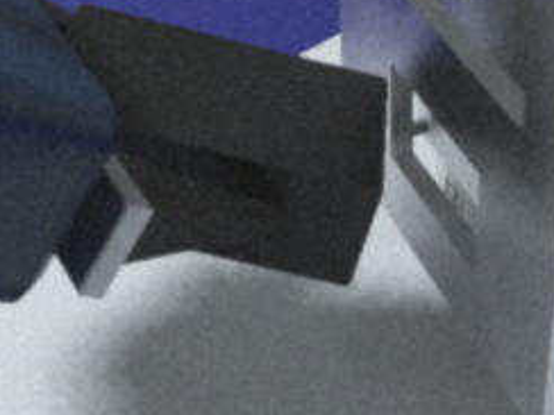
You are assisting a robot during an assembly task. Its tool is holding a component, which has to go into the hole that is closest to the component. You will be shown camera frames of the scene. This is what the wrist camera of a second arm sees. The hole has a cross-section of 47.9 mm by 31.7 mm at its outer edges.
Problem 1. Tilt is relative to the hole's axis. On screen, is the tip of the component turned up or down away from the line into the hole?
down
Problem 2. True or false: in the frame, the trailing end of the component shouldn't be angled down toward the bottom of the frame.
False
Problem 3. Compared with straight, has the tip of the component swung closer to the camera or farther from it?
closer
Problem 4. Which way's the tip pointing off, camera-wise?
Toward the camera.
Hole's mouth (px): (431, 165)
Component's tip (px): (370, 179)
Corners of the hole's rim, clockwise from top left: (390, 61), (479, 174), (474, 273), (391, 157)
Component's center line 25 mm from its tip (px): (271, 155)
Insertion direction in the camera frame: [0.92, -0.26, 0.29]
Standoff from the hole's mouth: 15.9 mm
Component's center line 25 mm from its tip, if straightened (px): (274, 208)
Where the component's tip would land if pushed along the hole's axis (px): (429, 161)
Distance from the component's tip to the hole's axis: 1.2 mm
